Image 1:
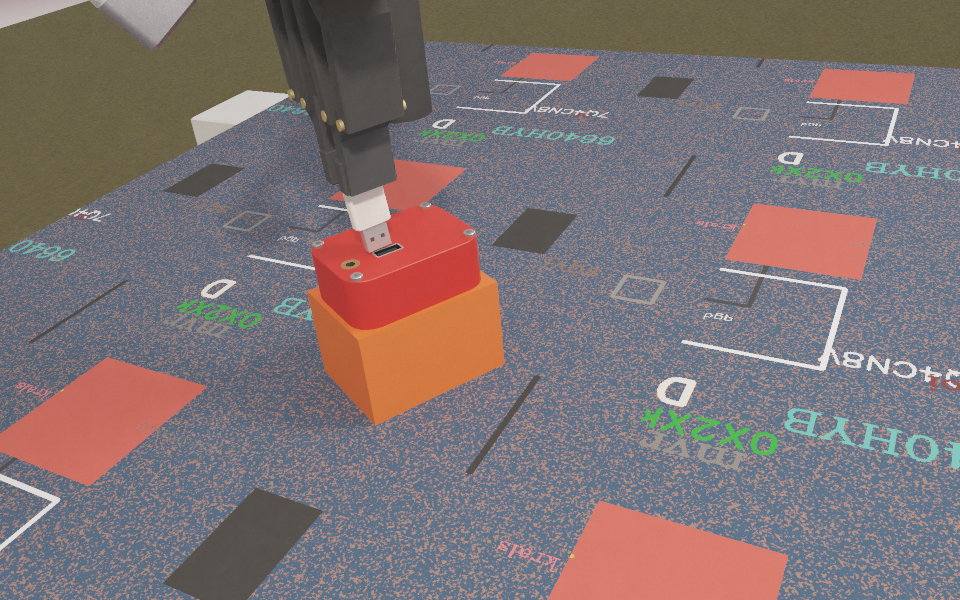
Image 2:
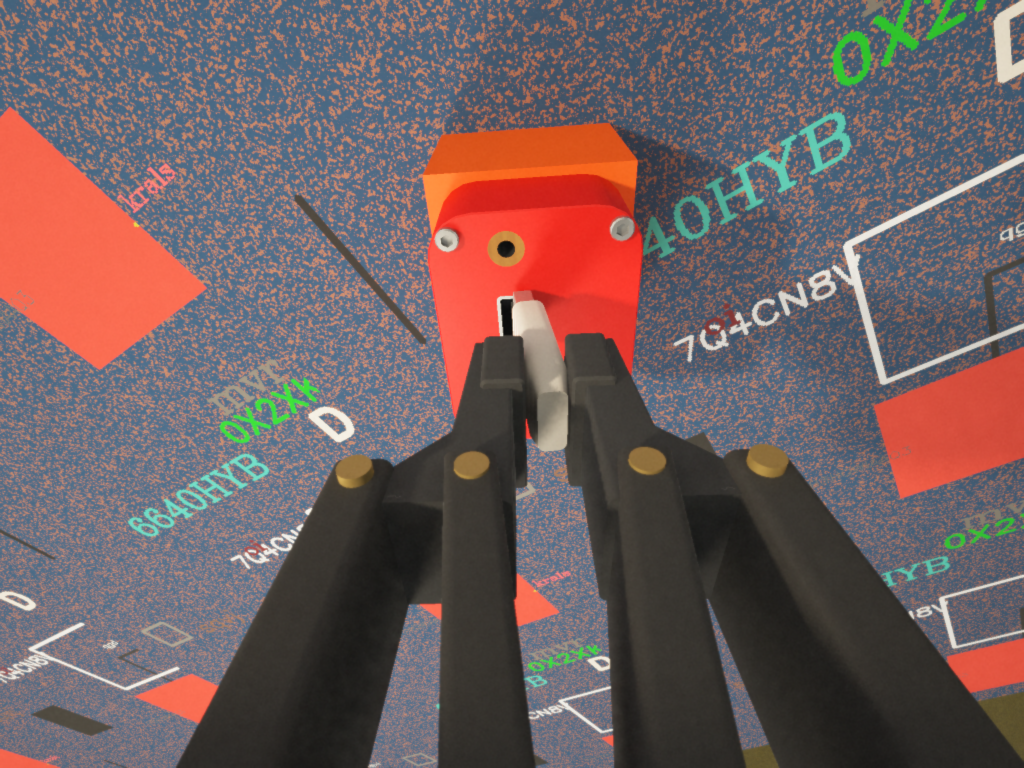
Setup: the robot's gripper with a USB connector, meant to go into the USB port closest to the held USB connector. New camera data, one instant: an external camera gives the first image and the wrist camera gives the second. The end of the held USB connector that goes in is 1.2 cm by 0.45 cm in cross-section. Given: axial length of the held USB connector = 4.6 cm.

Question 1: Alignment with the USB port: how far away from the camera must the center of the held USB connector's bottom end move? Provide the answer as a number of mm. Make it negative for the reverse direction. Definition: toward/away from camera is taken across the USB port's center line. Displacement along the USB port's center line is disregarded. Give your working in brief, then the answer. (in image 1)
Image 1: tip at [378, 247], USB port at [387, 250]
Image 2: tip at [522, 312], USB port at [511, 320]
Let g be the gap along the axis, d the offset away from image 1's camera, and s the offset to the right in image 1
s ≈ -3.8 mm
In image 1 it looks 2.1 mm out along the axis: 0.89 g + 0.46 d = 2.1
In image 2 it looks 2.8 mm across the axis (right is positive): 0.94 d - 0.35 s = 2.8
Solving: g = 1.6 mm, d = 1.6 mm
Answer: -1.6
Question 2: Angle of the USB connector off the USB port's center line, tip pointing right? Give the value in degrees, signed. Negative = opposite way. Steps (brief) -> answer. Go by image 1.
Tip at [378, 247]
20 mm back along its center line: [367, 207]
If it were straight, that would be at [371, 207]
The difference has a component of 4.2 px left
At about 2.25 px/mm, that's 4.2 / 2.25 = 1.9 mm
Its rear end leans asin(1.9 / 20) = 5° that way, so its tip points right
Answer: +5
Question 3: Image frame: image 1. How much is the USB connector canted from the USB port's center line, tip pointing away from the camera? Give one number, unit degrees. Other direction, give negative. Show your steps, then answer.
If it were straight, the USB connector would be seen about 63° from end-on
It's seen about 67° from end-on
Its rear end leans 67 - 63 = 4° away from the camera, so its tip points toward the camera
Answer: -4
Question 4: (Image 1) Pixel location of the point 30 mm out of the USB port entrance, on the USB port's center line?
[377, 190]
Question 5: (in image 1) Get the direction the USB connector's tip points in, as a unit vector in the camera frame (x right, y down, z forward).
[0.19, 0.86, 0.47]
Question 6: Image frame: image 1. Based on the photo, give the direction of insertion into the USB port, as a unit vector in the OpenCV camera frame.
[0.09, 0.85, 0.52]
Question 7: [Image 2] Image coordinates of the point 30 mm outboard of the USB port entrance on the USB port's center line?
[511, 391]
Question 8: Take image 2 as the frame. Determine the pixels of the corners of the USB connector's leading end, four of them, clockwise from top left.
[512, 291], [530, 289], [531, 333], [514, 334]
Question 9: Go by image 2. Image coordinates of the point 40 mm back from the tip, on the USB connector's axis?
[547, 404]
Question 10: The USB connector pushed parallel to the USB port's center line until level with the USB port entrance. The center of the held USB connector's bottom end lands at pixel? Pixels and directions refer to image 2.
[522, 309]
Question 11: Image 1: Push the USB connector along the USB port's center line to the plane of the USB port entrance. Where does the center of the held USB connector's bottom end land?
[379, 250]
